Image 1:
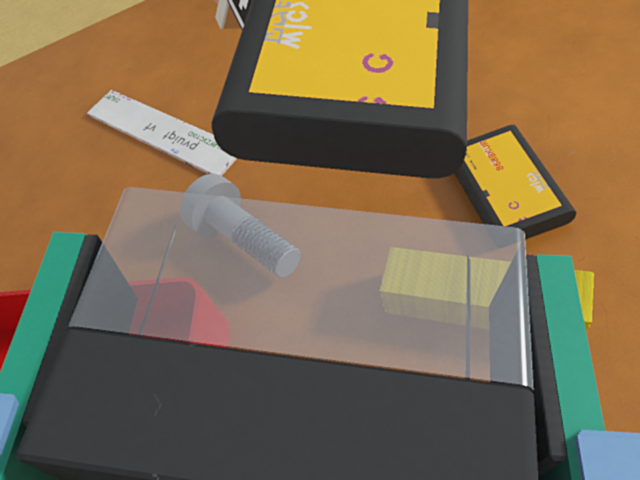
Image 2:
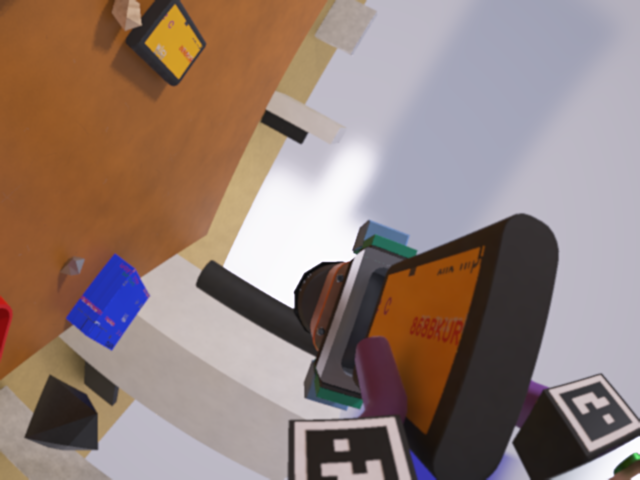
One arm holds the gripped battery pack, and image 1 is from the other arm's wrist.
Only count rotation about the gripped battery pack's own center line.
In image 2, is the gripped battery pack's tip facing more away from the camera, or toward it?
Away
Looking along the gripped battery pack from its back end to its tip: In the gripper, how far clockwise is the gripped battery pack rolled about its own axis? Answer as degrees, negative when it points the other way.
+20
